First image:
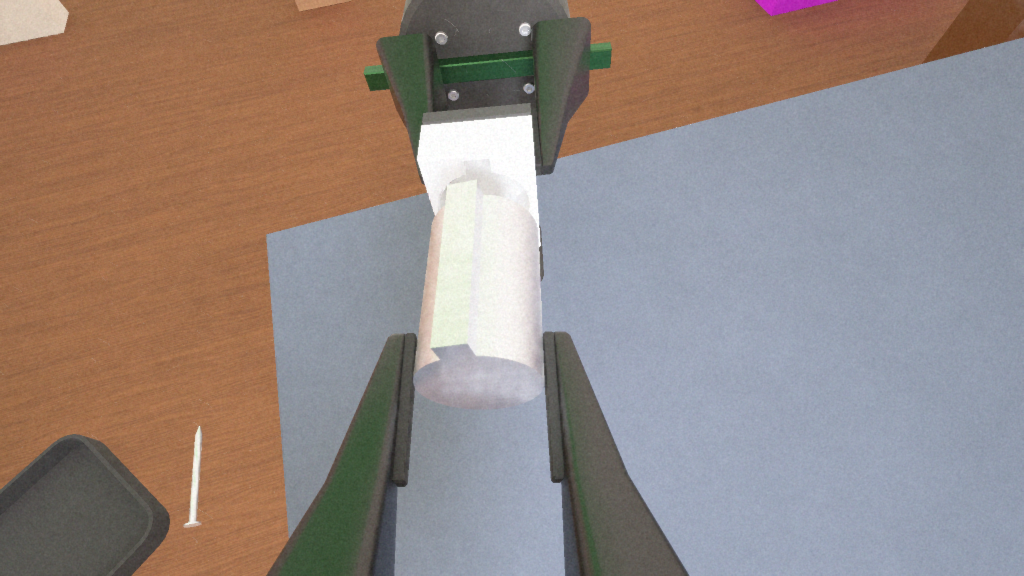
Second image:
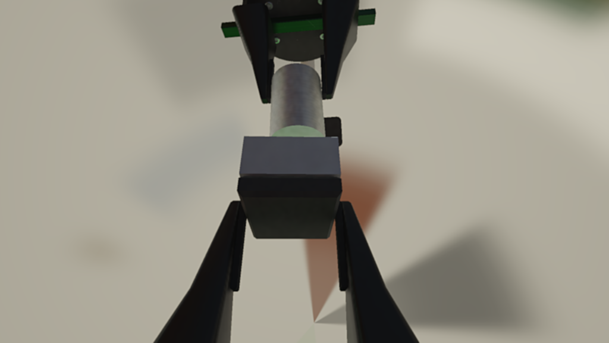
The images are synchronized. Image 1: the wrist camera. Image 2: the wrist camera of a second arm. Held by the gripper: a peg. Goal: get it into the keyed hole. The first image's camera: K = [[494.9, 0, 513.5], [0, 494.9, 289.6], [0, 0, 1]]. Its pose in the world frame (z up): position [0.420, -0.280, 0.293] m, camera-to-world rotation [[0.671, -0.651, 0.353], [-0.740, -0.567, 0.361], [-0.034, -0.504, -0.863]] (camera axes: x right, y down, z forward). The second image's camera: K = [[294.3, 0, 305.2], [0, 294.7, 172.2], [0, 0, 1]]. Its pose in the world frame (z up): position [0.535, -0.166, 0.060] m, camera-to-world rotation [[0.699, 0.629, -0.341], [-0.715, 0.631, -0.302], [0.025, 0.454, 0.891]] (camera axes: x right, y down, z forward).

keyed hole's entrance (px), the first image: x=485, y=208
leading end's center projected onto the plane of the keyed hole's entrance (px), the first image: x=485, y=172
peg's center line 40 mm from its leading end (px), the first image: x=479, y=368
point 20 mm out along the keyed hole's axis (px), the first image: x=484, y=256
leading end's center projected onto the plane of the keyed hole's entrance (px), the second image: x=297, y=185
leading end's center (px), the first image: x=485, y=233
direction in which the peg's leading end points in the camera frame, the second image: [0.03, 0.85, -0.52]
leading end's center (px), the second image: x=297, y=143
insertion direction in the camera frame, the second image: [0.01, 0.85, -0.53]
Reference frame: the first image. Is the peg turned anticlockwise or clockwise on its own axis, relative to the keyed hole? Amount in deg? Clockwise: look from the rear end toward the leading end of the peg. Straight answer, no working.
anticlockwise, 9°
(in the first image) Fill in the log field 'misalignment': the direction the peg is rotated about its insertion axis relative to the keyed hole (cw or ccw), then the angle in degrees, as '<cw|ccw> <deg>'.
ccw 9
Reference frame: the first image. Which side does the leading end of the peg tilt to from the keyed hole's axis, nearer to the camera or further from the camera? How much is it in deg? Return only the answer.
nearer, 1°
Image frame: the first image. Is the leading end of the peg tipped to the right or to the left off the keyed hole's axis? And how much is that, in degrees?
right, 1°
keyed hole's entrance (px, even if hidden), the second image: x=291, y=168
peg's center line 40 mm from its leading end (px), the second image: x=296, y=88
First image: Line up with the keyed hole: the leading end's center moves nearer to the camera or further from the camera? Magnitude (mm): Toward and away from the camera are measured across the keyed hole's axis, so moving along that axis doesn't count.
further, 15 mm
